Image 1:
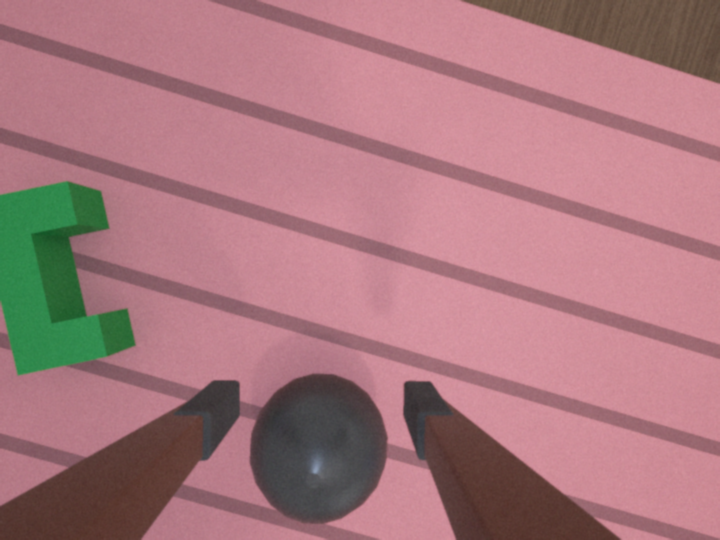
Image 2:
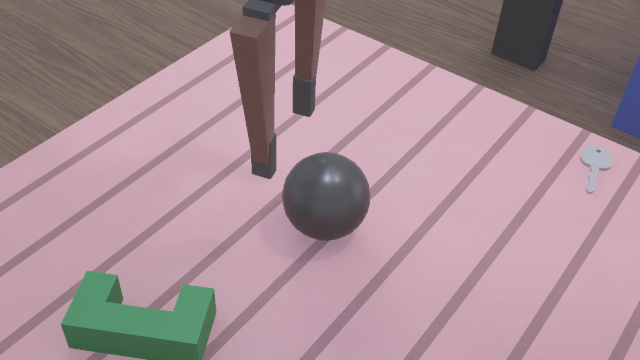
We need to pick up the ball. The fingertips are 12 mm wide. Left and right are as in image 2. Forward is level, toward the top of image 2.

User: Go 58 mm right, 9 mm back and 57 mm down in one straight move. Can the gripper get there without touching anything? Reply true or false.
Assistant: false
